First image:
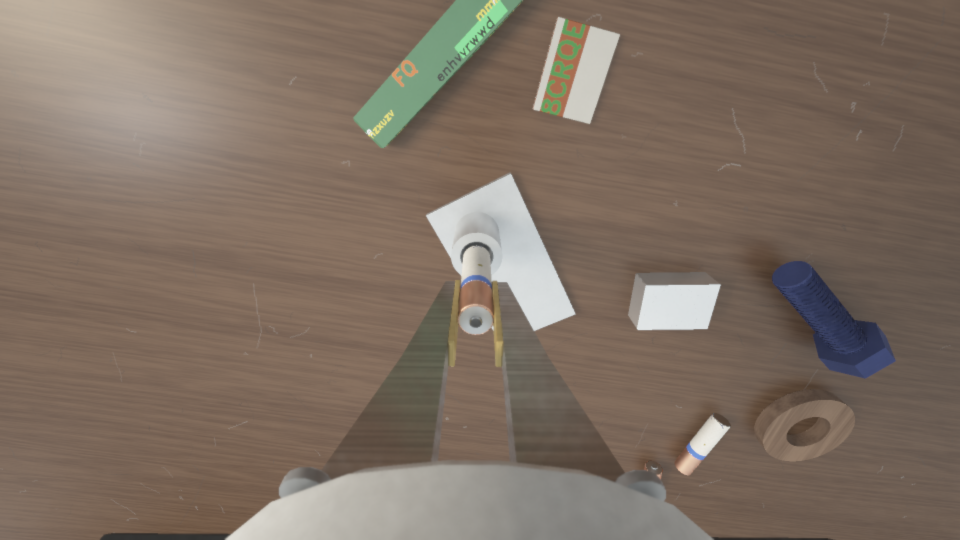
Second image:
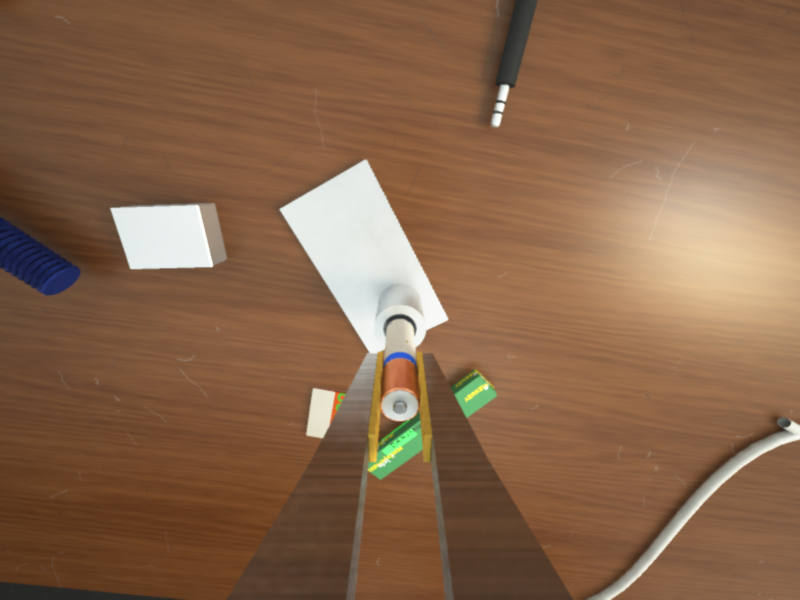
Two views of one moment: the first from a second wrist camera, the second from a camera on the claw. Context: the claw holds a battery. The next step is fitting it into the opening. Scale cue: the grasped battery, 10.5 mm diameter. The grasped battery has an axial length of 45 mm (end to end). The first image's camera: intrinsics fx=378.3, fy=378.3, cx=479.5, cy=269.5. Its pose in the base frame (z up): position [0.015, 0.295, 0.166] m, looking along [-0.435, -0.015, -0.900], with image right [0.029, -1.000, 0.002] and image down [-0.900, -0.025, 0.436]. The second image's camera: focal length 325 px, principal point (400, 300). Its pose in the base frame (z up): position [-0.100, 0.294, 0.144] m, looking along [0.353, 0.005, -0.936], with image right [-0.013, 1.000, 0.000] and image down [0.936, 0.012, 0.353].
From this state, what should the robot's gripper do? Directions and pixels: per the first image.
It's lined up and straight, so guide it straight in.

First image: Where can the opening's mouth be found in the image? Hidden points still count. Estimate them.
(476, 256)

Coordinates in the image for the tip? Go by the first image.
(476, 257)

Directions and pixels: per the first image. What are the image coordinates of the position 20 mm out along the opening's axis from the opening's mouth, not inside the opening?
(476, 280)

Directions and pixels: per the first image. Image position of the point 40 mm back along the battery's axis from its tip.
(475, 313)

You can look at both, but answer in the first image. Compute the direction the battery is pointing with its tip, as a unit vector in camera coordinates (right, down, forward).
[0.00, -0.44, 0.90]

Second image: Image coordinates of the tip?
(399, 330)

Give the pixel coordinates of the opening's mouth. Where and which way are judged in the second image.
(399, 329)

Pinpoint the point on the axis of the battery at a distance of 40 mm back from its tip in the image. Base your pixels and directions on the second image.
(400, 396)

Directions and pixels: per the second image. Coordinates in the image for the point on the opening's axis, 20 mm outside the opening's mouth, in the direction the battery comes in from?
(399, 355)

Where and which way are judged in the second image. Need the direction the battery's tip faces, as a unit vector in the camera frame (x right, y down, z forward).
[0.00, -0.35, 0.94]

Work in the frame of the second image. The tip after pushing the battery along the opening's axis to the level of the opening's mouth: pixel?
(399, 329)

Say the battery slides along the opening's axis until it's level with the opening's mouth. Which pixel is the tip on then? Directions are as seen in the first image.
(476, 256)
